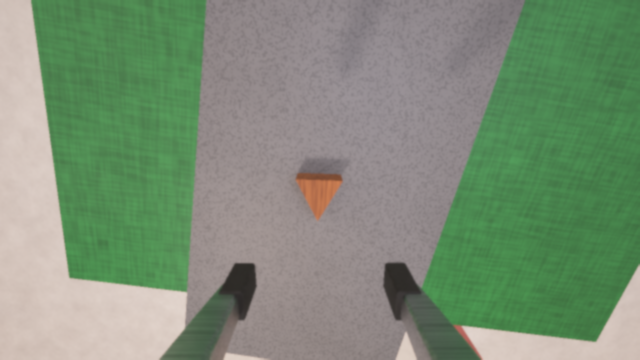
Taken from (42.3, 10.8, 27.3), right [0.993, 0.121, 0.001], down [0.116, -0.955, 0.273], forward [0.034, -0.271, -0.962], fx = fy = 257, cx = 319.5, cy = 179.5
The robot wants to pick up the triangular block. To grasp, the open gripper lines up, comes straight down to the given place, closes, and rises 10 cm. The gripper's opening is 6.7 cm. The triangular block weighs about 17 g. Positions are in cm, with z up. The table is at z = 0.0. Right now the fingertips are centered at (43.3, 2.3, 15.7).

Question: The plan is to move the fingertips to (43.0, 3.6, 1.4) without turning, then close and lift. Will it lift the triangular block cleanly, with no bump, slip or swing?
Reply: Yes

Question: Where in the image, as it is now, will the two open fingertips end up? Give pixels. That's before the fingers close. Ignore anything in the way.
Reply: (286, 178) and (350, 178)

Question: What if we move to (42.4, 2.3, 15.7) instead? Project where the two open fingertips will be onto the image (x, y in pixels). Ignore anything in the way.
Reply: (239, 274) and (367, 274)

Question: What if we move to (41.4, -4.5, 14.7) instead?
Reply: (223, 354) and (329, 354)

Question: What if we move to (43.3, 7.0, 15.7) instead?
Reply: (261, 191) and (402, 191)

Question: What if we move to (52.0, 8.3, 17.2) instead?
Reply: (463, 196) and (623, 196)

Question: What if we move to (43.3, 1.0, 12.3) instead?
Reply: (267, 261) and (367, 260)

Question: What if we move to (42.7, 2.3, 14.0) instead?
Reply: (253, 256) and (367, 256)

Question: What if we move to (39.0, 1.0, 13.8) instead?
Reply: (191, 267) and (302, 267)
